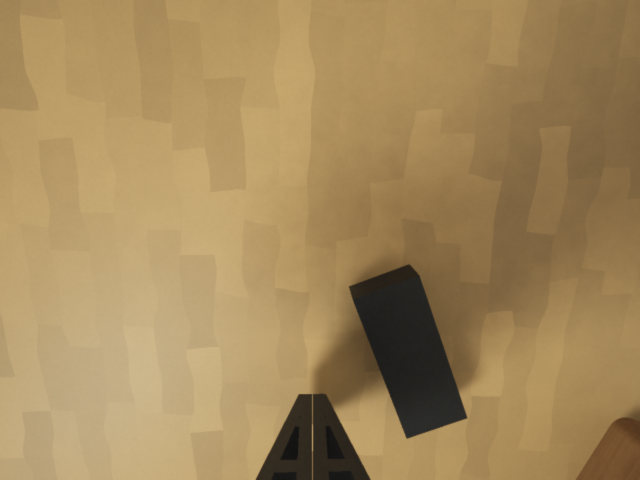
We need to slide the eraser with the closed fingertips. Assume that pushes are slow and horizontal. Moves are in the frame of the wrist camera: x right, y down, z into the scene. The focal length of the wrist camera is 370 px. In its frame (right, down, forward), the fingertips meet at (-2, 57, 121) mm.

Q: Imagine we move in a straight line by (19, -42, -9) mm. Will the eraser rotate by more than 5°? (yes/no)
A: yes

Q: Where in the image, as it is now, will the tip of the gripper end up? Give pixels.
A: (373, 288)
